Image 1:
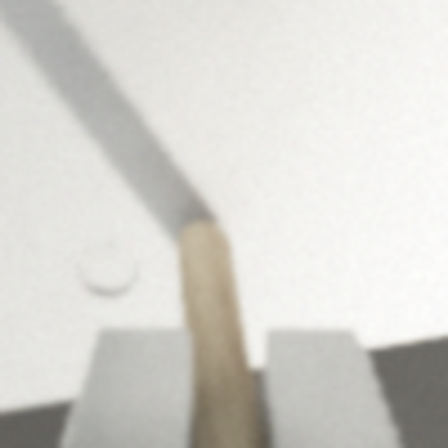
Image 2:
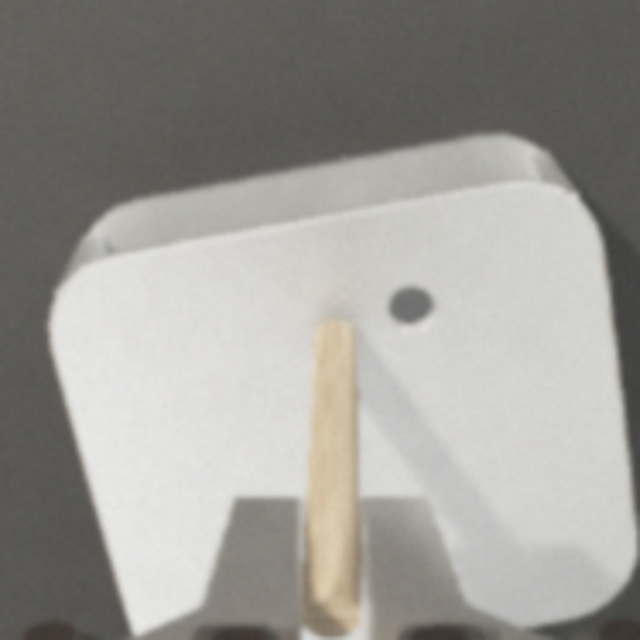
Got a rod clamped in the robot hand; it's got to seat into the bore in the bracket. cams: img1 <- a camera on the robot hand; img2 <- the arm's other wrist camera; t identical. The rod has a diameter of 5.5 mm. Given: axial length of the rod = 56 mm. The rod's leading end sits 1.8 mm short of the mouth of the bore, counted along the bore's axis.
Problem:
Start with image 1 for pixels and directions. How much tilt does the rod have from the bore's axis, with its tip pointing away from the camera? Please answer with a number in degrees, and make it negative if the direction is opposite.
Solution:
6
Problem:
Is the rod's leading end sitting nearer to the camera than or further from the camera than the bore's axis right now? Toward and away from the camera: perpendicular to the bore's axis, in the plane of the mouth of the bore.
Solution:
Nearer
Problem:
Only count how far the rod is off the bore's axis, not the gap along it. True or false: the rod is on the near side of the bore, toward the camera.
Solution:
True
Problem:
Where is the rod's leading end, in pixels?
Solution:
[204, 247]
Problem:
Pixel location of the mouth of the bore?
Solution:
[108, 271]
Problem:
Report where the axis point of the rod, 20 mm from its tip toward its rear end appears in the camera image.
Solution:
[212, 319]
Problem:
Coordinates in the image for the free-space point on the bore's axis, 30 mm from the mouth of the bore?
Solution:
[94, 420]
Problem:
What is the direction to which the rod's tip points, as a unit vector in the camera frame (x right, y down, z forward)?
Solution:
[-0.03, -0.23, 0.97]
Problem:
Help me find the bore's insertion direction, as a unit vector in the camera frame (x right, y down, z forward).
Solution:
[0.00, -0.33, 0.94]
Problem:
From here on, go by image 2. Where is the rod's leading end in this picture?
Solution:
[335, 338]
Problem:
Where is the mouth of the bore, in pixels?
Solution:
[411, 308]
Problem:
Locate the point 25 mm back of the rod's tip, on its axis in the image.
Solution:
[334, 441]
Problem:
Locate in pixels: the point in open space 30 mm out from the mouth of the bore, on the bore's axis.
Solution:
[432, 403]
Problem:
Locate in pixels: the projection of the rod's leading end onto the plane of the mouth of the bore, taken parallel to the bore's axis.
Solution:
[335, 333]
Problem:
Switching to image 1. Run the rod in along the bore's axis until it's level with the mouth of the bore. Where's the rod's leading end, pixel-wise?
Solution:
[204, 240]
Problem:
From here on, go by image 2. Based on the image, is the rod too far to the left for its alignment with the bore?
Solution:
Yes
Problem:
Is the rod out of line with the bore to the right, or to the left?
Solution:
left
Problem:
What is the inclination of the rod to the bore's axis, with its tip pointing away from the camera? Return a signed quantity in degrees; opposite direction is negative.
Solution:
-6
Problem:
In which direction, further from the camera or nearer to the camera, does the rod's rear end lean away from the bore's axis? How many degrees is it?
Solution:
6 degrees further
